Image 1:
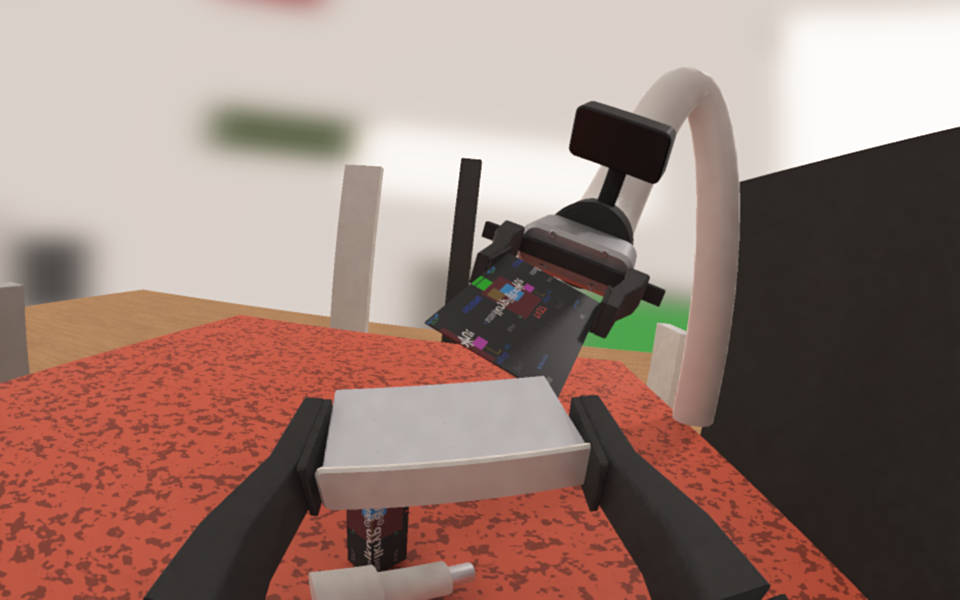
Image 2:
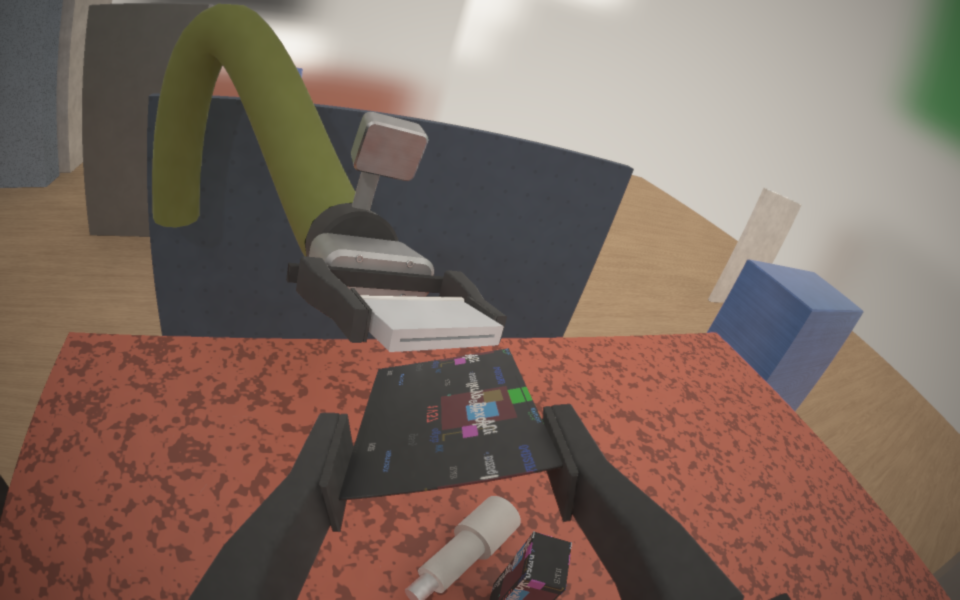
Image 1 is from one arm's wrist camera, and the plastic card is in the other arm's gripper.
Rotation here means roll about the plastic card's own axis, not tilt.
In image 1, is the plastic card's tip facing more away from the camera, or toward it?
Toward
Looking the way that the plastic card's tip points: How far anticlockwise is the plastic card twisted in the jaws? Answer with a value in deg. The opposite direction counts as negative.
7.6
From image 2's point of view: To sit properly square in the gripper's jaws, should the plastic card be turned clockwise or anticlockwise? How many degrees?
Clockwise, 7.6°
